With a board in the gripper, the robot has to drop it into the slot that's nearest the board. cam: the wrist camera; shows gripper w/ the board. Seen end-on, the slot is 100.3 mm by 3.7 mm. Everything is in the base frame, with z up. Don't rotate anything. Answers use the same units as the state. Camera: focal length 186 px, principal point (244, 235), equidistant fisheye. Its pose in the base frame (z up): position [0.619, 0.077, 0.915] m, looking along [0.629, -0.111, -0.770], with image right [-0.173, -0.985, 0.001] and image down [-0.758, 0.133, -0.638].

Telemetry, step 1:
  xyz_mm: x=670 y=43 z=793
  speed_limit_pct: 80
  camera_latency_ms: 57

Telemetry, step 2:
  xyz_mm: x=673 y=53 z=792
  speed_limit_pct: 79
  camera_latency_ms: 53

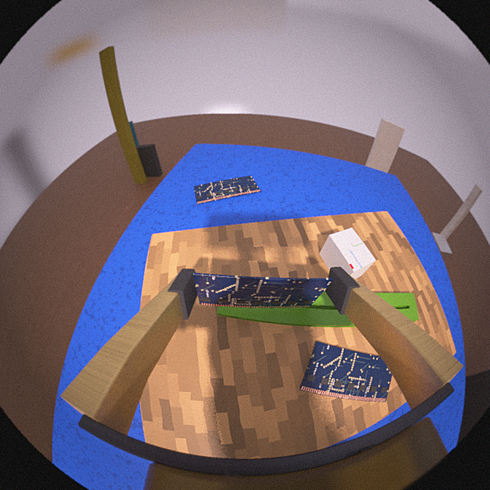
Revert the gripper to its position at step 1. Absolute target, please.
x=670 y=43 z=793
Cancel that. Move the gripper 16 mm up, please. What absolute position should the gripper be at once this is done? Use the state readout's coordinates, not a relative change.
x=673 y=53 z=808
